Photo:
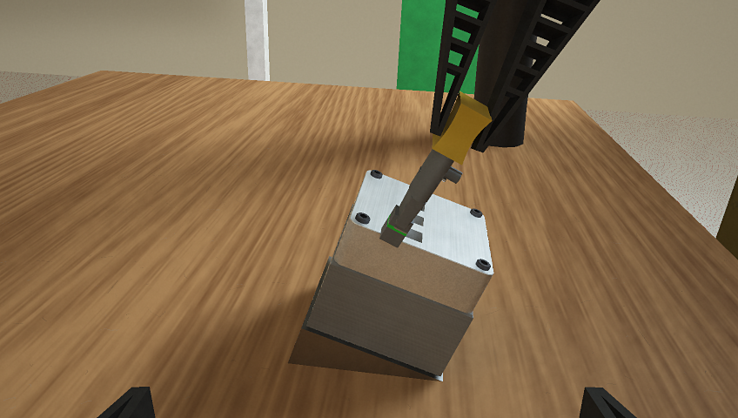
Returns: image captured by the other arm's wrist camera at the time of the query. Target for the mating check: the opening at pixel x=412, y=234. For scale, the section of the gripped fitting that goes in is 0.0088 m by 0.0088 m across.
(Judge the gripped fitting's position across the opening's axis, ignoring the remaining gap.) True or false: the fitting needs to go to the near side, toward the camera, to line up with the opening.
False
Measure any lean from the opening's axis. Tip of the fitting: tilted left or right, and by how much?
Left by 8°
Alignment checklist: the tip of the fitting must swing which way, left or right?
right
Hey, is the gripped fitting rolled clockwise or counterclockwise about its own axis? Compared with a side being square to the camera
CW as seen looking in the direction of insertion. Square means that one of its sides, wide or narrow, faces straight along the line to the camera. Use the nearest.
counterclockwise
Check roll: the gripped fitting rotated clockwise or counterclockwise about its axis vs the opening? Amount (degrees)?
1° counterclockwise
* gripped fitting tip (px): [389, 238]
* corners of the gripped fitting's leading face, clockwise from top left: [381, 229], [398, 237], [397, 247], [379, 238]
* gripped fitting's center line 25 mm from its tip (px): [418, 192]
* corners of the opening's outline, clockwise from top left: [403, 225], [422, 233], [422, 243], [401, 235]
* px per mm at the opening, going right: 2.2
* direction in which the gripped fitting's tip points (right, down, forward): [-0.46, 0.76, 0.45]
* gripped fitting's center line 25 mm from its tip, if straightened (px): [411, 187]
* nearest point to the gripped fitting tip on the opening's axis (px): [413, 231]
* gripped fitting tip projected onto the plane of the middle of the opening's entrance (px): [387, 241]
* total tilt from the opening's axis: 8°
